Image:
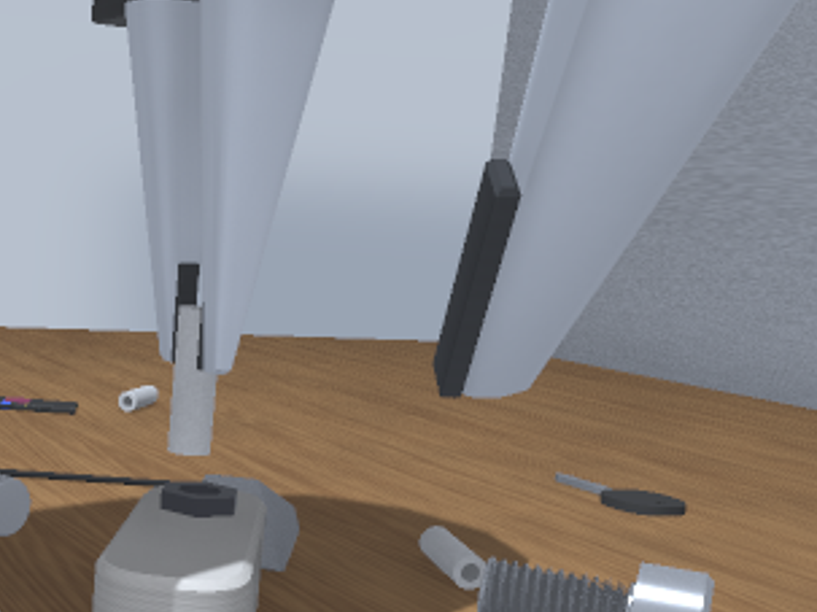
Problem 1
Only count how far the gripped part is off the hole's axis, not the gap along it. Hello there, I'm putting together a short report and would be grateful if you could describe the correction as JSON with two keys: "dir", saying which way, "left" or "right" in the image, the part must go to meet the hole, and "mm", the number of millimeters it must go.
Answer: {"dir": "right", "mm": 3.2}
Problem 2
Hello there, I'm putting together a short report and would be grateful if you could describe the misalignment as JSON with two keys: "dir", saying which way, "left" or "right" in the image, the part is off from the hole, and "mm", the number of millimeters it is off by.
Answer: {"dir": "left", "mm": 3.2}
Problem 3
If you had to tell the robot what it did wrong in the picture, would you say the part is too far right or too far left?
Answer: I'd say it's too far left.
